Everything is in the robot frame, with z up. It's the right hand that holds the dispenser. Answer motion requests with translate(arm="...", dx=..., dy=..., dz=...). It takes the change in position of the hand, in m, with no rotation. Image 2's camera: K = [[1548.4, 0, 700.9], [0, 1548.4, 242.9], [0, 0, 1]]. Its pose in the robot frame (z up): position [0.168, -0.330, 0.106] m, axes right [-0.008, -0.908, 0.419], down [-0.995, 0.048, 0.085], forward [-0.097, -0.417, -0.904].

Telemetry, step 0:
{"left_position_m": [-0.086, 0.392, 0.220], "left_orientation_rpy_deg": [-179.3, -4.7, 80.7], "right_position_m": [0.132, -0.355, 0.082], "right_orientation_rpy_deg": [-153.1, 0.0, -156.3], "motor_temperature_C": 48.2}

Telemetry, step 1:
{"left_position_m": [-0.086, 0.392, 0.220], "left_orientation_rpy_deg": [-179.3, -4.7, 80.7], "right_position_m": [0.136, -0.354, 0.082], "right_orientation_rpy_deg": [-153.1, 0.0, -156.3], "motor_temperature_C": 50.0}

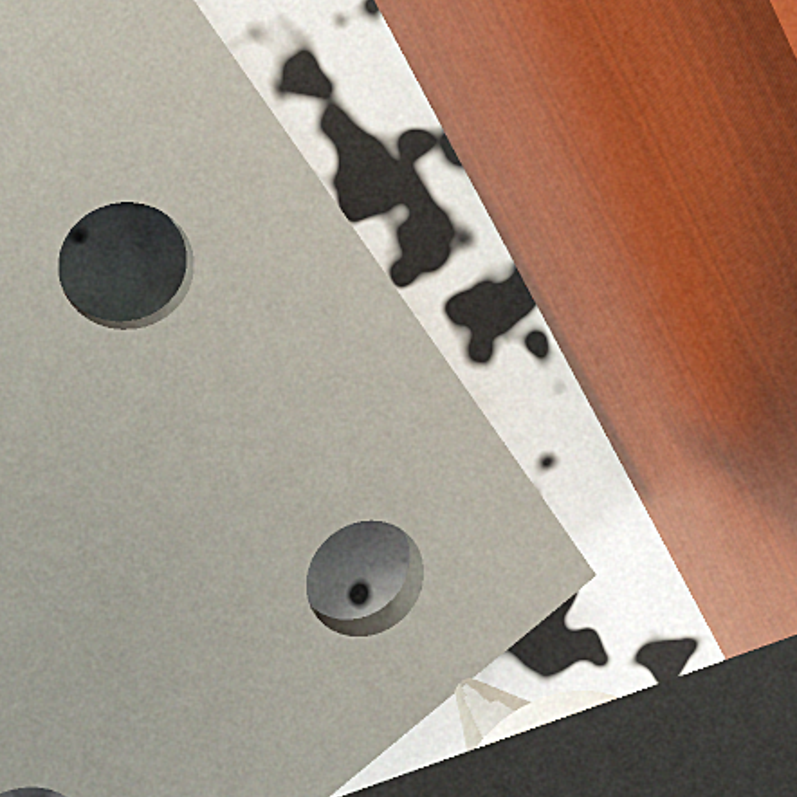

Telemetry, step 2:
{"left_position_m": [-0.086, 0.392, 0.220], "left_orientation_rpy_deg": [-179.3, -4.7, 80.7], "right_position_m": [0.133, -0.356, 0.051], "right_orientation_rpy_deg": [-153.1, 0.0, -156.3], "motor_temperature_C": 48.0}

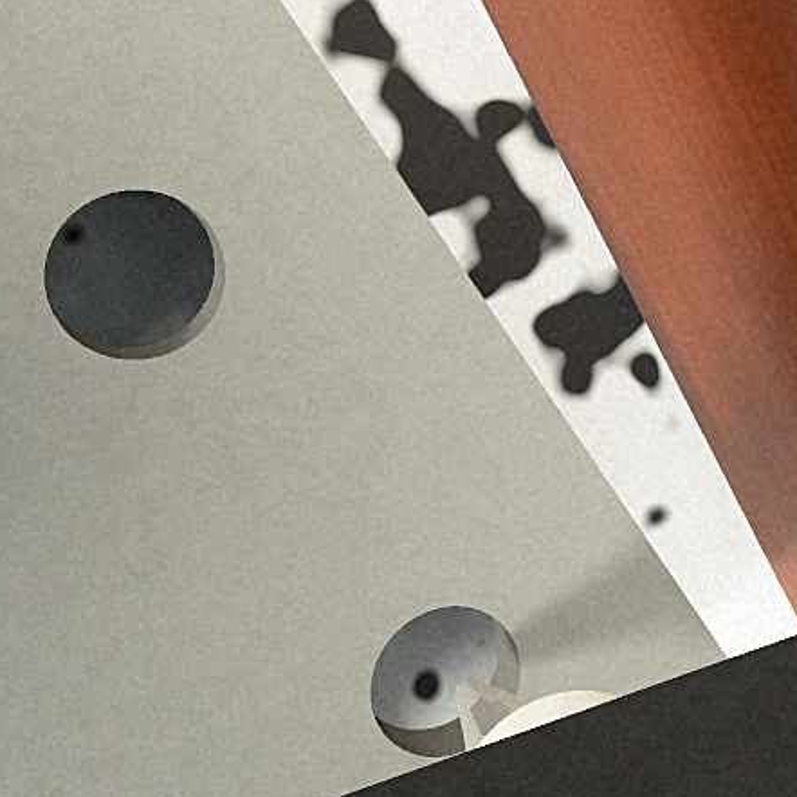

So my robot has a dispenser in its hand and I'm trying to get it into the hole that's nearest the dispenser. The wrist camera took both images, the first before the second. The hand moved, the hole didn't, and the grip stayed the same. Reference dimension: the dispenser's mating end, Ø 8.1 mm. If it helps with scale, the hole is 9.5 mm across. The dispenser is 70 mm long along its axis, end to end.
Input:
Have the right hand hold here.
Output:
translate(arm="right", dx=0.000, dy=0.000, dz=0.000)

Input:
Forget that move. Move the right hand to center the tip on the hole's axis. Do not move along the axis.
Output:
translate(arm="right", dx=0.000, dy=0.001, dz=0.000)
